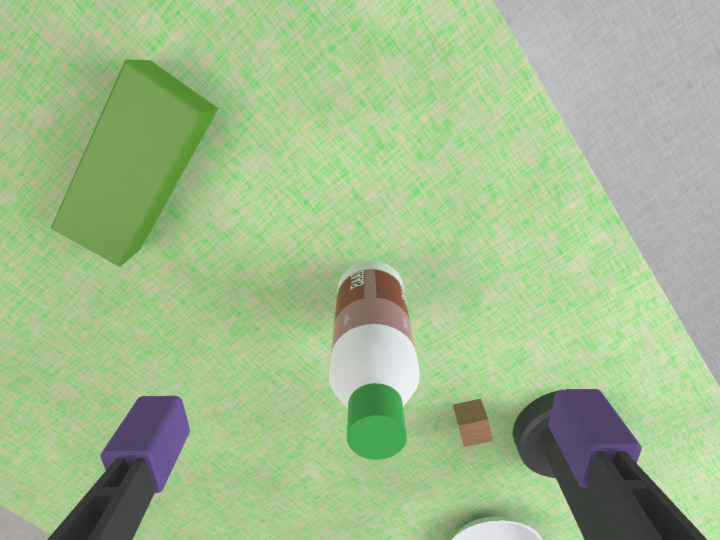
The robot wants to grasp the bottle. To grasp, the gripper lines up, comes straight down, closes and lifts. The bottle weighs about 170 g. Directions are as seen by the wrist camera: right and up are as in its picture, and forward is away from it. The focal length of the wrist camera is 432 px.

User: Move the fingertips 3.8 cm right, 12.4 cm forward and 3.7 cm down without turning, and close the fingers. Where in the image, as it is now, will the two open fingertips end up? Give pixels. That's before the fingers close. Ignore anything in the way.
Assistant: (357, 405) and (518, 402)

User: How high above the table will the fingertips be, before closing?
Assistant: 12.4 cm

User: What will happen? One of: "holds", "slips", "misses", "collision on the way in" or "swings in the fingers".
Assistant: collision on the way in

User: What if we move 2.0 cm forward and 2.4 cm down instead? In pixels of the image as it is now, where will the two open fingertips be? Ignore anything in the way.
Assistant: (216, 479) and (518, 474)

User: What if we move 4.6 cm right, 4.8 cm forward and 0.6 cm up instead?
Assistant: (381, 348) and (625, 344)
